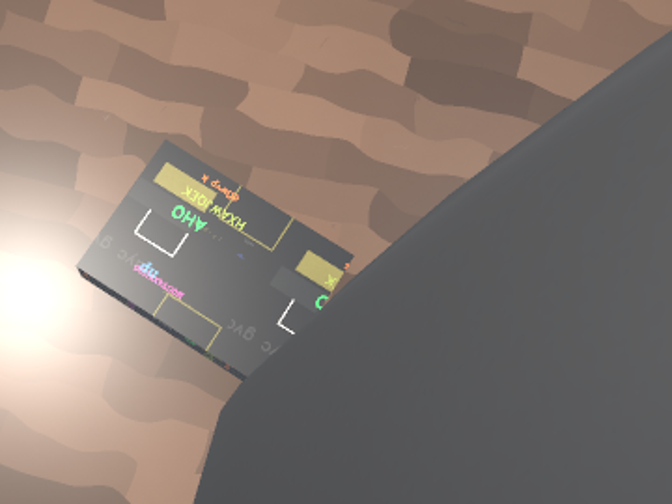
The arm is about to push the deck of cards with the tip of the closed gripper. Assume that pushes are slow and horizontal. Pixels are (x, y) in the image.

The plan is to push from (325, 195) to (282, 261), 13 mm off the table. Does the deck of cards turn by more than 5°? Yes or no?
Yes
